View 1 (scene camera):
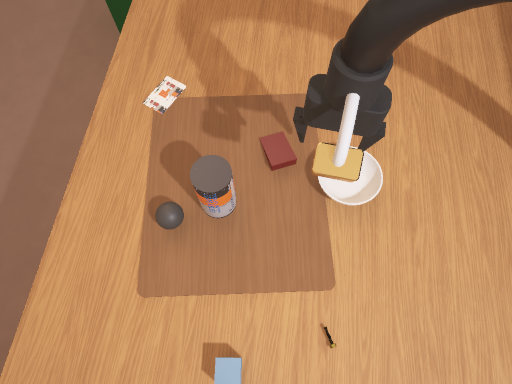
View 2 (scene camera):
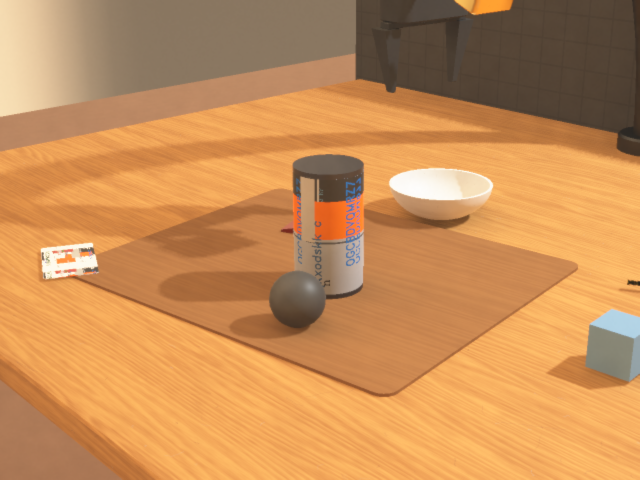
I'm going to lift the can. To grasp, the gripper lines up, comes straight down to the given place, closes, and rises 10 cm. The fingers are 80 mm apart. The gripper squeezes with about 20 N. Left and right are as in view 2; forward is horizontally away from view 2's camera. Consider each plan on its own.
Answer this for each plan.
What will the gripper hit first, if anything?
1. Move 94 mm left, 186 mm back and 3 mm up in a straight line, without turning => Nothing
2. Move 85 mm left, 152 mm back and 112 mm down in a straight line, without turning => The can
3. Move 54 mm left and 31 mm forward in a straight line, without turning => Nothing
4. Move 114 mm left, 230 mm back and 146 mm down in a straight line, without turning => The can
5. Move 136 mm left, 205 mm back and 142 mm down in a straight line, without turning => The can
